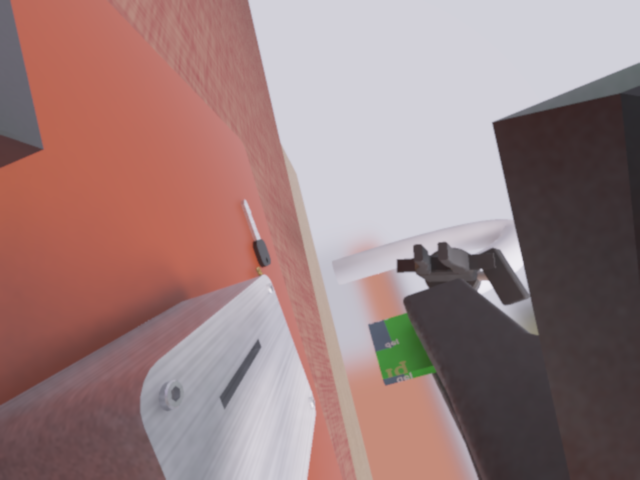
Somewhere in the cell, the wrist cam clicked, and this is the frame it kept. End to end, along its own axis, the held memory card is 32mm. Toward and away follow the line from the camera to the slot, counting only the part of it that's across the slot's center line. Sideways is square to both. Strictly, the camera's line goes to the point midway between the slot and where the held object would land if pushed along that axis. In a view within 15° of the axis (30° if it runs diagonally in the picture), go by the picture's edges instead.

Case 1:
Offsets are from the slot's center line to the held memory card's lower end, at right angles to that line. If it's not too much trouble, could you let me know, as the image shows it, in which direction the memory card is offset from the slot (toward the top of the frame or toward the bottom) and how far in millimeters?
Toward the bottom of the frame, 5 mm
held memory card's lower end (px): [375, 350]
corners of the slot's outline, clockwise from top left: [258, 338], [261, 347], [224, 410], [219, 397]
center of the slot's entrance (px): [244, 367]
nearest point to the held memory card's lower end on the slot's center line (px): [364, 332]

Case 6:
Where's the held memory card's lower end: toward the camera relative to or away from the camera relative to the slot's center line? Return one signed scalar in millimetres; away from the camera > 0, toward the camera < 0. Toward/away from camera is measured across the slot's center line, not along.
21

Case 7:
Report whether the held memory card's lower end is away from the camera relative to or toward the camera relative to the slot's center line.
away
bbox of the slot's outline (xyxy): [219, 338, 261, 410]
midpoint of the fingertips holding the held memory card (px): [441, 317]
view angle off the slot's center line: 62.9°

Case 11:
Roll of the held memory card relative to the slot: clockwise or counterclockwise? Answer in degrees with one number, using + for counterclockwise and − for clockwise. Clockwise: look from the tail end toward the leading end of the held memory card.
10.5
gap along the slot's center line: 30 mm
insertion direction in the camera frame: [-0.94, 0.32, 0.11]
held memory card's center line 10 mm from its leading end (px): [408, 341]
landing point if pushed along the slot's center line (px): [279, 377]
